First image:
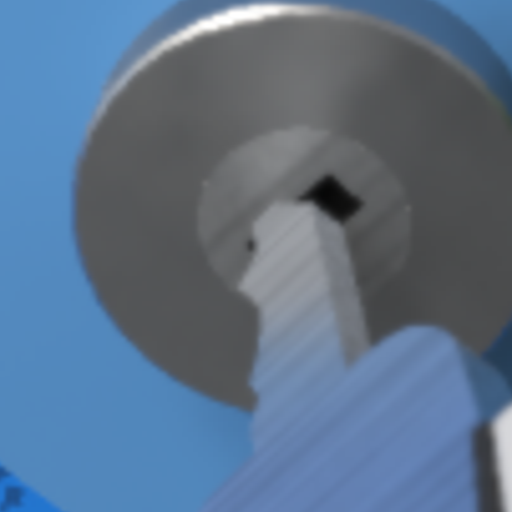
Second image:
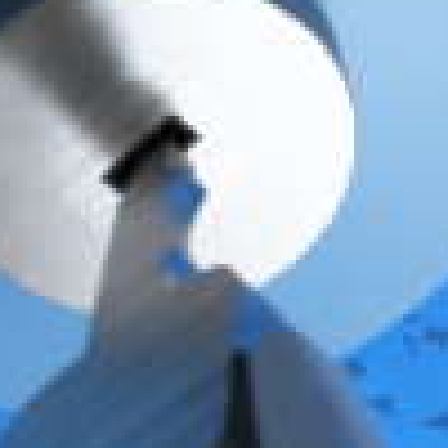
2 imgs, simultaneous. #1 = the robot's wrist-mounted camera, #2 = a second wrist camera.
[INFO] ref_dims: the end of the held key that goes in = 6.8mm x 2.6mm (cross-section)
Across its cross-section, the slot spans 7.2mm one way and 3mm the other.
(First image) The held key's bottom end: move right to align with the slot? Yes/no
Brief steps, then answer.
Tip at (280, 225), slot at (304, 225)
Gap along the axis ≈ 0.5 mm
Pushed straight in, it lands at (281, 221)
Its miss has a component of 23.6 px left
Scale that way ≈ 16.81 px/mm
Offset = 23.6 / 16.81 = 1.4 mm
Answer: yes

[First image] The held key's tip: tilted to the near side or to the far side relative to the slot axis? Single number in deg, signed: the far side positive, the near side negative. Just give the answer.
-2

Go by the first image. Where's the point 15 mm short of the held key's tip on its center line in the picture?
(308, 373)

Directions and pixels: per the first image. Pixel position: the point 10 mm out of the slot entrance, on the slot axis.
(288, 310)

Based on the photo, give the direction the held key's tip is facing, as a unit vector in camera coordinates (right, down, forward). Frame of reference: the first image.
[-0.12, -0.43, 0.89]

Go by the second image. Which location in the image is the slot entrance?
(150, 157)

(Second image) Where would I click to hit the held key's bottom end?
(172, 162)

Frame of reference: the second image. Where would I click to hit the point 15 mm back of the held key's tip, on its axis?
(147, 295)

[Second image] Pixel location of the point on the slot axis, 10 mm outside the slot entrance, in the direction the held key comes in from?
(164, 250)

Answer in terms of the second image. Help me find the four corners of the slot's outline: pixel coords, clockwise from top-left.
(97, 177), (173, 111), (204, 136), (129, 201)

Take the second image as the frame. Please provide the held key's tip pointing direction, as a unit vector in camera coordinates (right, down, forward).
[0.12, -0.44, 0.89]

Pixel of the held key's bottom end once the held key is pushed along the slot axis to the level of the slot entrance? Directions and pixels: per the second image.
(171, 158)
